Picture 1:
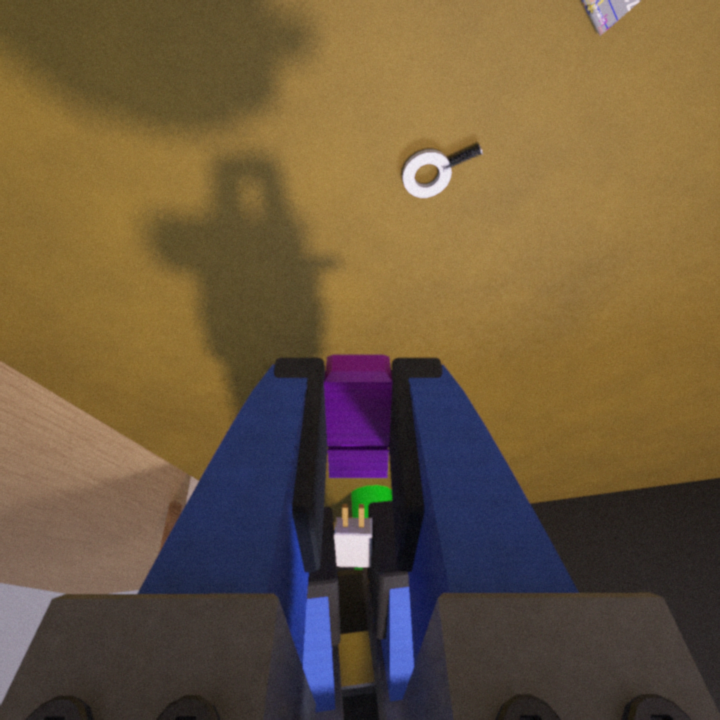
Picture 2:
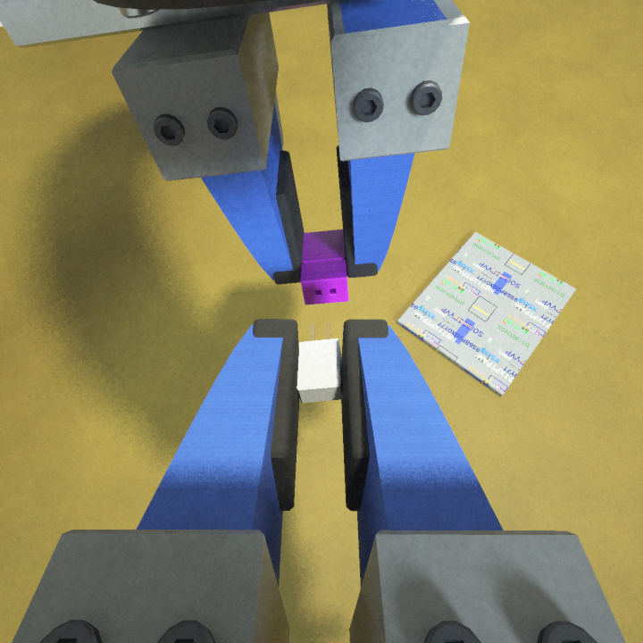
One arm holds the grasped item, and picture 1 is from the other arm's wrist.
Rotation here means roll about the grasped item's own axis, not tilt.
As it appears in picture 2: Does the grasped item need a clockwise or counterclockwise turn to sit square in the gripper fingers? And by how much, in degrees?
Clockwise, 8 deg
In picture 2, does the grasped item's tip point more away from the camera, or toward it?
Away
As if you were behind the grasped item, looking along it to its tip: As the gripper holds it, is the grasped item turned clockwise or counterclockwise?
Counterclockwise
